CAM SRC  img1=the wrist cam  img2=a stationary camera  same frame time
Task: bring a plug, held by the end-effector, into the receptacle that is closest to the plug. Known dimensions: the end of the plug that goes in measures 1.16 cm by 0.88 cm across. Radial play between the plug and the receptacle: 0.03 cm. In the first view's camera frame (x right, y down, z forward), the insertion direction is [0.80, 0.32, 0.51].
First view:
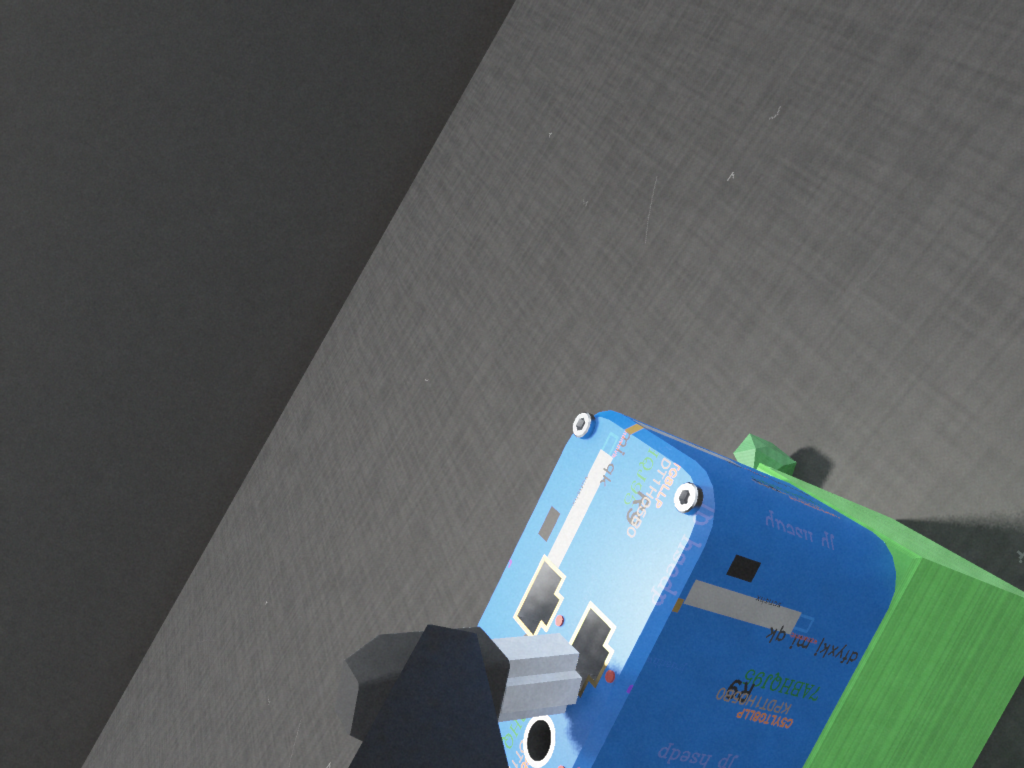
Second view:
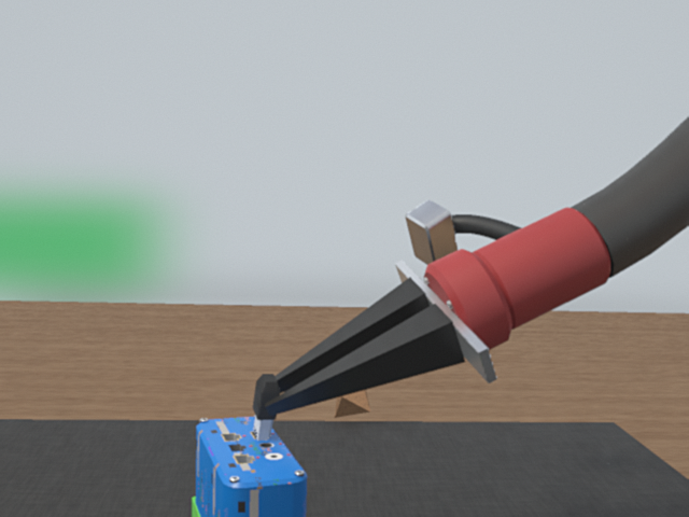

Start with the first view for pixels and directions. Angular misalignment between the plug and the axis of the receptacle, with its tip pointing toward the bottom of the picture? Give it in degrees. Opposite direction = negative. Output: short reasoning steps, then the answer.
Tip at (563, 672)
30 mm back along its center line: (404, 690)
If it were straight, that would be at (416, 640)
The difference has a component of 52.2 px toward the bottom of the picture
At about 6.65 px/mm, that's 52.2 / 6.65 = 7.8 mm
Its back end leans asin(7.8 / 30) = 15° that way, so its tip points toward the top of the picture
=> -15

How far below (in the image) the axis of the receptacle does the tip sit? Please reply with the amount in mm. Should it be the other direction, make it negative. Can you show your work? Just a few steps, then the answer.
Tip at (563, 672), receptacle at (585, 648)
Gap along the axis ≈ 1.8 mm
Pushed straight in, it lands at (571, 674)
Its miss has a component of 28.3 px toward the bottom of the picture
Scale that way ≈ 5.96 px/mm
Offset = 28.3 / 5.96 = 4.7 mm
=> 4.7

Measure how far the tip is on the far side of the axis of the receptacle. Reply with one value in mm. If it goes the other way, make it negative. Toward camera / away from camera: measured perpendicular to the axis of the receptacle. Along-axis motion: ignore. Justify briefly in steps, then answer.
The first view: tip at (563, 672), receptacle at (585, 648)
The second view: tip at (260, 435), receptacle at (259, 434)
Let g be the gap along the axis, d the offset away from the first view's camera, and s the offset downward in the first view
s ≈ 4.7 mm
In the first view it looks 2.9 mm out along the axis: 0.77 g + 0.63 d - 0.01 s = 2.9
In the second view it looks -0.1 mm out along the axis: 0.94 g - 0.2 d - 0.26 s = -0.1
Solving: g = 1.7 mm, d = 2.6 mm
=> 2.6

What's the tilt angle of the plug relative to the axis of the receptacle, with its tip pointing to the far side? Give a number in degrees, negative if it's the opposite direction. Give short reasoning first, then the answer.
If it were straight, the plug would be seen about 52° from end-on
It's seen about 57° from end-on
Its back end leans 57 - 52 = 5° to the far side, so its tip points to the near side
=> -5

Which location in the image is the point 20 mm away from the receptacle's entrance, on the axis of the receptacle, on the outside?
(492, 626)

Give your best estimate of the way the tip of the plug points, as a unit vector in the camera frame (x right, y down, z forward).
[0.86, 0.06, 0.50]

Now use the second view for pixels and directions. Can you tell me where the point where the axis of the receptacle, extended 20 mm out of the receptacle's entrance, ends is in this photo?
(259, 403)

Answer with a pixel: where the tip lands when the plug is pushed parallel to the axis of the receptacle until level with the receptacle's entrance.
(260, 437)

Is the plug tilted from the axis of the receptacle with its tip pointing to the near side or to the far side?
far side
